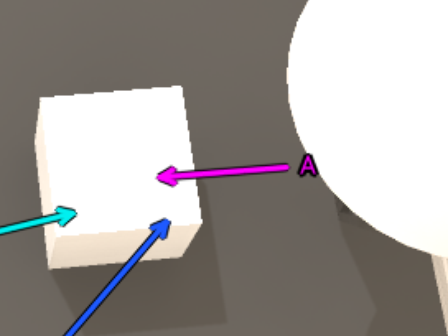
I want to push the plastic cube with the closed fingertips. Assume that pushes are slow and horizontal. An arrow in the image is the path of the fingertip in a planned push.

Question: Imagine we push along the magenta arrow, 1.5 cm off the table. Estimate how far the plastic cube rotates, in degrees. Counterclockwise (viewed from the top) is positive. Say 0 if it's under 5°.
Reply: 0
